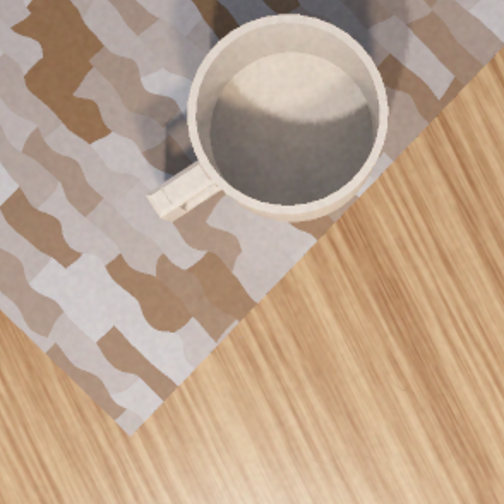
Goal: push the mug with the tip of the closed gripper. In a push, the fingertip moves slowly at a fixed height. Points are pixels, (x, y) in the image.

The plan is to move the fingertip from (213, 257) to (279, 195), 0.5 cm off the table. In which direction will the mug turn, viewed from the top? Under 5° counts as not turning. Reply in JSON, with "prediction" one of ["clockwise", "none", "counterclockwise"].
{"prediction": "counterclockwise"}
